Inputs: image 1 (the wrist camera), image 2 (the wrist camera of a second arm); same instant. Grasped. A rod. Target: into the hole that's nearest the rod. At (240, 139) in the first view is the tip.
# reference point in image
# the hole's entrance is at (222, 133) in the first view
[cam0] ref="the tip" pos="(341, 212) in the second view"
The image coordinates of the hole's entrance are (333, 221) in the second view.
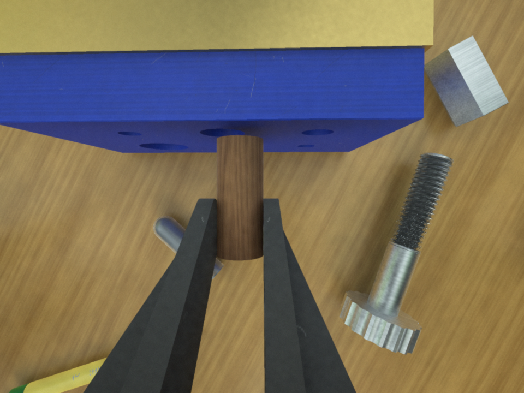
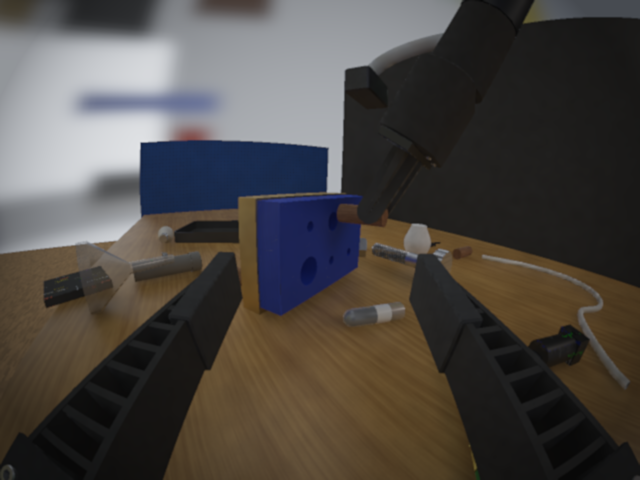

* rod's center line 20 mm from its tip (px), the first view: (240, 198)
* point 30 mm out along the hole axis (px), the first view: (222, 214)
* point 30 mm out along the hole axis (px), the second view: (365, 225)
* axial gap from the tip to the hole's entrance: 3.6 mm
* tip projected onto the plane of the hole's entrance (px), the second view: (337, 212)
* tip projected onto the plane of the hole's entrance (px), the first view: (240, 129)
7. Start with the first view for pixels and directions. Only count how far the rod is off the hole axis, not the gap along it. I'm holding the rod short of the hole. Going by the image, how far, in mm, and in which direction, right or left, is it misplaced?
6.2 mm, right
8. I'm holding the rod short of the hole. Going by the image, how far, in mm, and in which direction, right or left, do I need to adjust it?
6.2 mm, left
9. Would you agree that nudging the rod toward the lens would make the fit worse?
Yes
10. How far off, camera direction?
7.9 mm too close to the camera.
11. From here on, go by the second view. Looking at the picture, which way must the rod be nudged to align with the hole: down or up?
Down
